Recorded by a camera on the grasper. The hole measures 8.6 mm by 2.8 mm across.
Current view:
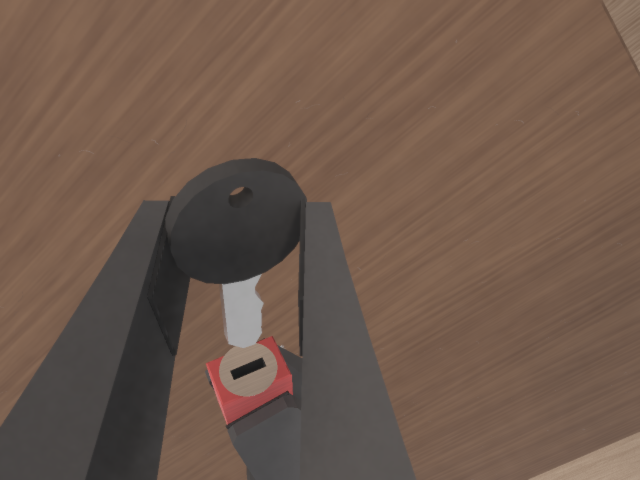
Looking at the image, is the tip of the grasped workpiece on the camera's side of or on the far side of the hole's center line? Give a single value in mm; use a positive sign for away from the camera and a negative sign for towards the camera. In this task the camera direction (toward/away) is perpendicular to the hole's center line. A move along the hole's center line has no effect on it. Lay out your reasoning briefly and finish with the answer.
Tip at (247, 341), hole at (248, 368)
Gap along the axis ≈ 25.1 mm
Pushed straight in, it lands at (256, 391)
Its miss has a component of 24.2 px towards the camera
Scale that way ≈ 3.81 px/mm
Offset = 24.2 / 3.81 = 6.4 mm
Answer: -6.4
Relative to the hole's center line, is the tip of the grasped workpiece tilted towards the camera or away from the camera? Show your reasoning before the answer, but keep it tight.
Tip at (247, 341)
30 mm back along its center line: (239, 233)
If it were straight, that would be at (230, 252)
The difference has a component of 17.4 px away from the camera
At about 4.74 px/mm, that's 17.4 / 4.74 = 3.7 mm
Its rear end leans asin(3.7 / 30) = 7° that way, so its tip points towards the camera
Answer: Towards
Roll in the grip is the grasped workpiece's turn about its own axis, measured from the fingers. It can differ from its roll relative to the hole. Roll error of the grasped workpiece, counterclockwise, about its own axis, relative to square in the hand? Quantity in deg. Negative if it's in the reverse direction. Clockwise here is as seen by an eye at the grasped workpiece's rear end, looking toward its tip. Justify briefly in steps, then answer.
Across its tip, its midline runs from (241, 343) to (252, 339)
Square in the fingers, that would run from (240, 341) to (253, 341)
So it's rolled about 25° counterclockwise
Answer: 25
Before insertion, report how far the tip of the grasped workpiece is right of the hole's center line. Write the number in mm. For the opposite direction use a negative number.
0.8
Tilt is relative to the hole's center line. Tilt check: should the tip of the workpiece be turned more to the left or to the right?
right
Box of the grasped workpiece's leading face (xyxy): [239, 334, 255, 348]
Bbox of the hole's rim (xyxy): [229, 357, 266, 380]
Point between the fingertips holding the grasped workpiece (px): (243, 231)
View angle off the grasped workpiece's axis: 36°
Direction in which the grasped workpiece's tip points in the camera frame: [-0.05, 0.73, 0.69]
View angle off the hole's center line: 26°
